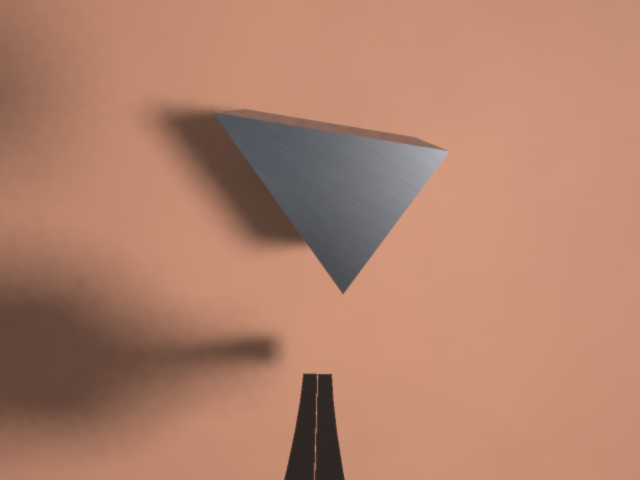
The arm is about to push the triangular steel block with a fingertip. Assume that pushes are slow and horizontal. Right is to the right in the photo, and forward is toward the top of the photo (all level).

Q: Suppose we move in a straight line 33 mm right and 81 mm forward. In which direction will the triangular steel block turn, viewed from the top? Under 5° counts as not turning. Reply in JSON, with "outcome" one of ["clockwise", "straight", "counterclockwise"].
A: {"outcome": "counterclockwise"}

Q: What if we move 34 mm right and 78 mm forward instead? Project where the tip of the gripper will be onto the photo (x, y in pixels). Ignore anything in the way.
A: (442, 152)
